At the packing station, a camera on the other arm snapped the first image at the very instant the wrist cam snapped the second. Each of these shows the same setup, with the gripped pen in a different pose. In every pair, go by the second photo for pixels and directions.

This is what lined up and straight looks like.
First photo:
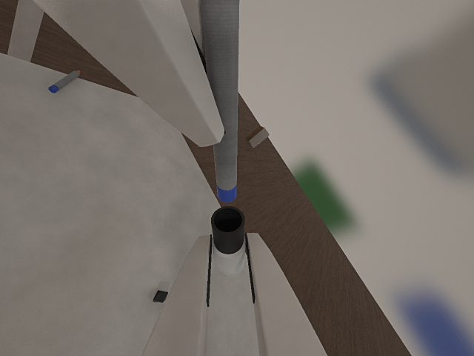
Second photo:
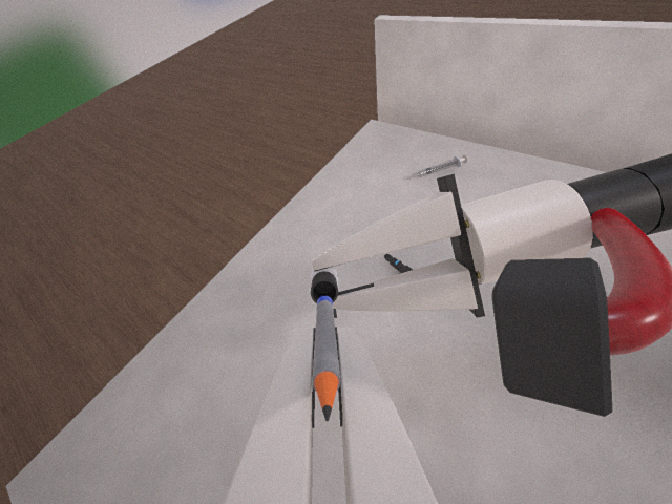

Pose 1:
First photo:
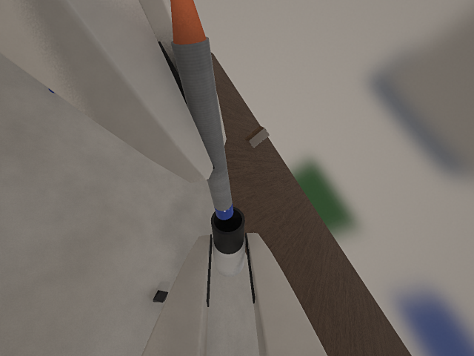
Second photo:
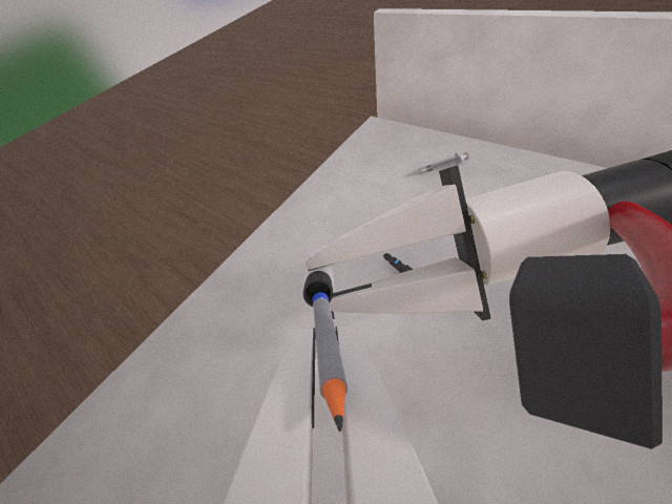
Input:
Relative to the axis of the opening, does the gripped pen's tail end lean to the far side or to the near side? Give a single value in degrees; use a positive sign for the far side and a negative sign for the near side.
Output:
4

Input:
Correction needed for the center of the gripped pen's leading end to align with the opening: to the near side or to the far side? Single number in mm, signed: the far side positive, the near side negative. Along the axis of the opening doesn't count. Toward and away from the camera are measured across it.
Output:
-1

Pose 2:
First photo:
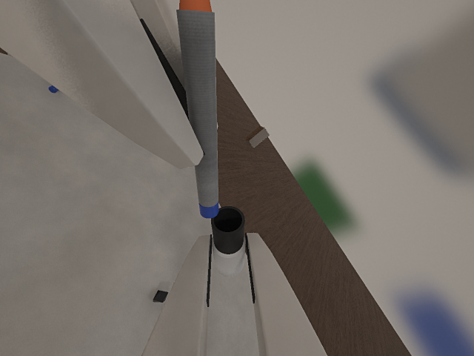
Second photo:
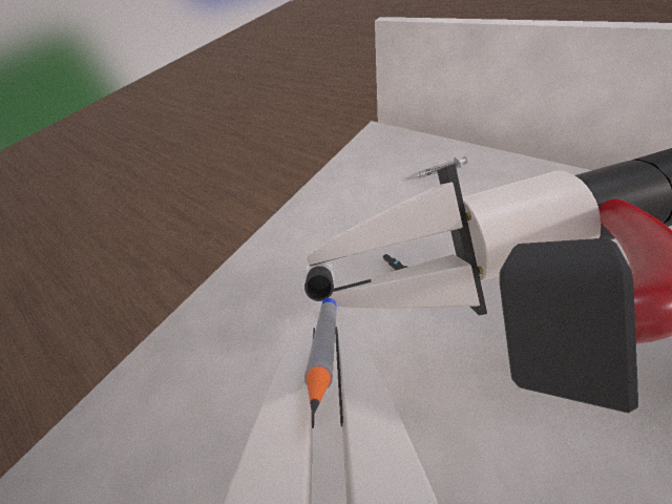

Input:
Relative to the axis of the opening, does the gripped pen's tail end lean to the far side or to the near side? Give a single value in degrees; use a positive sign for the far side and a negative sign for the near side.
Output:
-1

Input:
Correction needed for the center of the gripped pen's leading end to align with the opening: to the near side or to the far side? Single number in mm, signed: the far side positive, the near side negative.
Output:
-7
